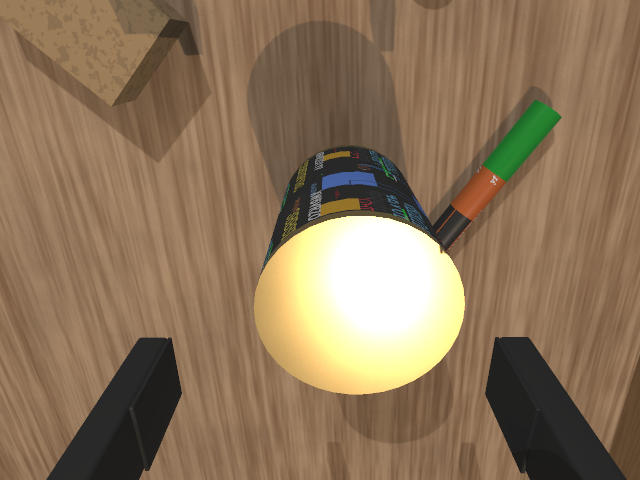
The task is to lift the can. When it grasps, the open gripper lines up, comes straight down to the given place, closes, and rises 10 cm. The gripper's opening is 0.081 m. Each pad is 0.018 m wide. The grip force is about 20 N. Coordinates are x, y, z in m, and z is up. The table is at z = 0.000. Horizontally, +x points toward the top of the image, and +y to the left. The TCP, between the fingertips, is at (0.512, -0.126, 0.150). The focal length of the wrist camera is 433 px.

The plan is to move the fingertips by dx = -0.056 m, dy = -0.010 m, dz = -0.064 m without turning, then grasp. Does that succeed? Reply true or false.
false
